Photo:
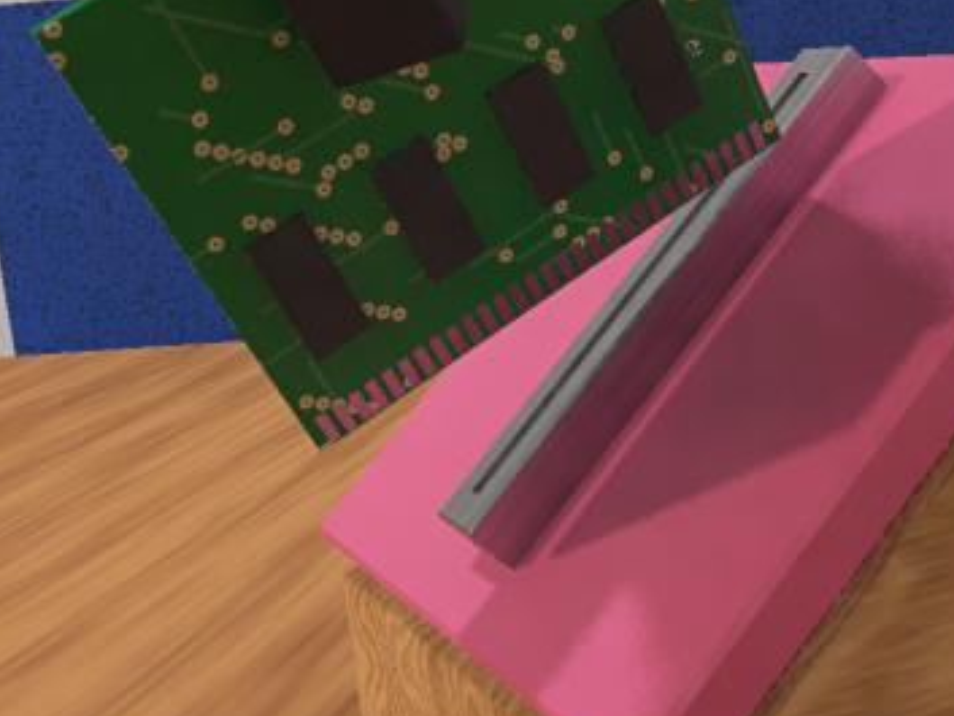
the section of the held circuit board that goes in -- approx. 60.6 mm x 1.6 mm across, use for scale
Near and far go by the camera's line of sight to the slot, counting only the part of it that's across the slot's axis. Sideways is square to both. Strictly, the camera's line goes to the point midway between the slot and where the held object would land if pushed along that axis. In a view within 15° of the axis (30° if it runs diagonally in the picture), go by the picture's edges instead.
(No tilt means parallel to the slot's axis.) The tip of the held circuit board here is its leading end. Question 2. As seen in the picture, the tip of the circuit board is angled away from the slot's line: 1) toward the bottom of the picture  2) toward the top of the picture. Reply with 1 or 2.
1
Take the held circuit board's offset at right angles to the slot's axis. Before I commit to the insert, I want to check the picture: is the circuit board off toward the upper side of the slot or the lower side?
It's off toward the lower side in the picture.
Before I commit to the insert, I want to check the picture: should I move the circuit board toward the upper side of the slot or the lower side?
Move it toward the upper side in the picture.
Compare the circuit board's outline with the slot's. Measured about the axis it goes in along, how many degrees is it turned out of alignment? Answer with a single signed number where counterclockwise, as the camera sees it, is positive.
-7 degrees
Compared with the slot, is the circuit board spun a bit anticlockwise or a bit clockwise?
clockwise
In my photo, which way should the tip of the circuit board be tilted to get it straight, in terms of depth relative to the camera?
Toward the camera
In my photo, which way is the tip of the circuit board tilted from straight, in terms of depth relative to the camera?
Away from the camera
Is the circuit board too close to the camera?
Yes.
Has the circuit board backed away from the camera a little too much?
No
